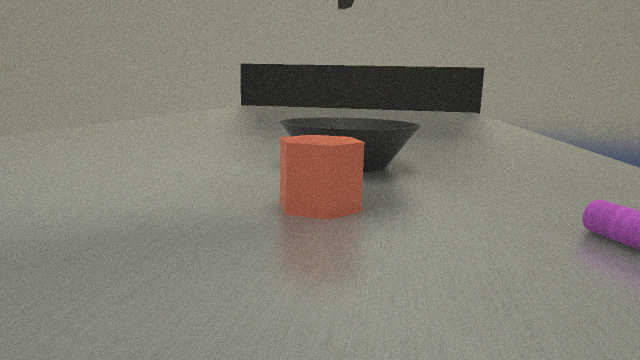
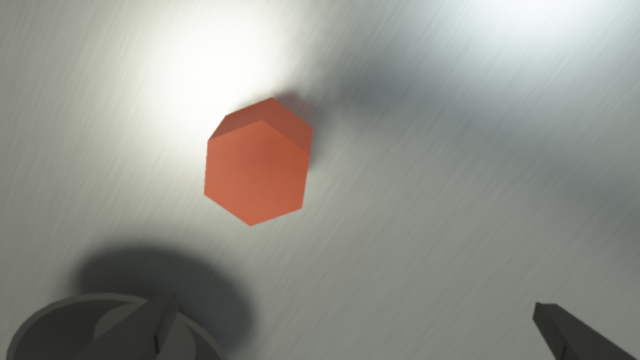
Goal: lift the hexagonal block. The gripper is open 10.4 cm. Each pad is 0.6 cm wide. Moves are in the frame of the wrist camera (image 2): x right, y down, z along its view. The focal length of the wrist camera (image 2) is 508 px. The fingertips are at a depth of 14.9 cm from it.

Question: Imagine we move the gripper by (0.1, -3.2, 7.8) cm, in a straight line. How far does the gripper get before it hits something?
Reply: About 7.1 cm
